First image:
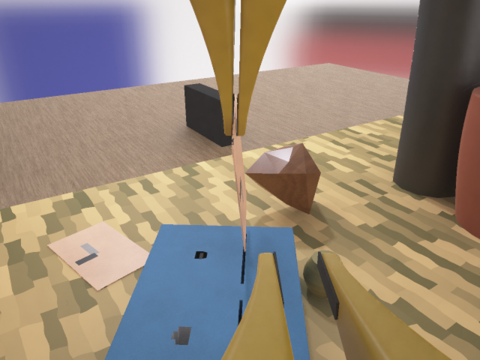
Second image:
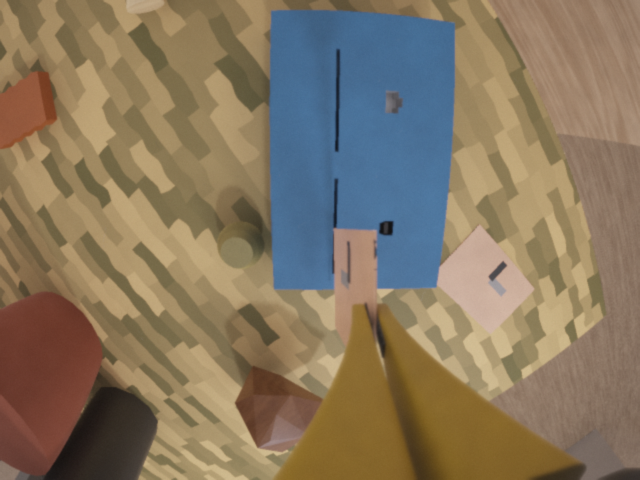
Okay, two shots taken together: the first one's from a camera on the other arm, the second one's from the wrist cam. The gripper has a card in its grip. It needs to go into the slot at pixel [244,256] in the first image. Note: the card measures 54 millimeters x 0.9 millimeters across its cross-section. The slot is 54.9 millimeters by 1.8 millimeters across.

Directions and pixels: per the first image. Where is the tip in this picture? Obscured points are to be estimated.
(245, 221)

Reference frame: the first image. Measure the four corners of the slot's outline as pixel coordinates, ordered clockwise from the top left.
(244, 234), (246, 234), (243, 283), (240, 282)

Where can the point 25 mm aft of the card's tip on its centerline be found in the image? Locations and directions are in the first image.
(242, 196)

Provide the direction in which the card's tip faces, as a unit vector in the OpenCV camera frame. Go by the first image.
[0.08, 0.74, 0.66]

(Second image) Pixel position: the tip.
(335, 278)

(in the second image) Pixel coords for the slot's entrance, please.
(335, 228)

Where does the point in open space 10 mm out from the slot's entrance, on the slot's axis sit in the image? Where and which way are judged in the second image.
(336, 233)

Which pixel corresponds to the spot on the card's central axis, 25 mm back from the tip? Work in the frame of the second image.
(342, 286)

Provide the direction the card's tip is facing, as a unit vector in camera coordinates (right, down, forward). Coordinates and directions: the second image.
[-0.10, -0.04, 0.99]

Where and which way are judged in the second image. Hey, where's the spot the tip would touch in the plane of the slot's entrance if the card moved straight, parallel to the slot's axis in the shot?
(333, 269)

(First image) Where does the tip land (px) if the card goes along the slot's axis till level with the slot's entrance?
(245, 235)

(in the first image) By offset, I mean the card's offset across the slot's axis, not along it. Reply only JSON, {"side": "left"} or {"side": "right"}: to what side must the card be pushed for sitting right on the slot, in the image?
{"side": "left"}

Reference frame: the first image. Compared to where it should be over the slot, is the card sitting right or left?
right

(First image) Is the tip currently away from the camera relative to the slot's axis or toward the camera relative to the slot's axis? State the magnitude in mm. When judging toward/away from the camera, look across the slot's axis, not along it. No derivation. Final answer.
25.0 mm away

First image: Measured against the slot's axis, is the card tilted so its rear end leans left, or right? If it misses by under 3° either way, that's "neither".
left

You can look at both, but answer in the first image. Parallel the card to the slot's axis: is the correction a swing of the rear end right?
yes

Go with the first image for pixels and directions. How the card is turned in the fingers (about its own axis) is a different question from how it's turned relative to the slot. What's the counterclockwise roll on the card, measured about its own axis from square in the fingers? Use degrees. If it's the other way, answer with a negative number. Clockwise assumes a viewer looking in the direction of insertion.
1

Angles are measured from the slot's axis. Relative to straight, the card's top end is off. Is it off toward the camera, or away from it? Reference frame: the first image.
toward

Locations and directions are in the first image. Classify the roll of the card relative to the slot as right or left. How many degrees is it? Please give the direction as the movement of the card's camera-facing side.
1° right
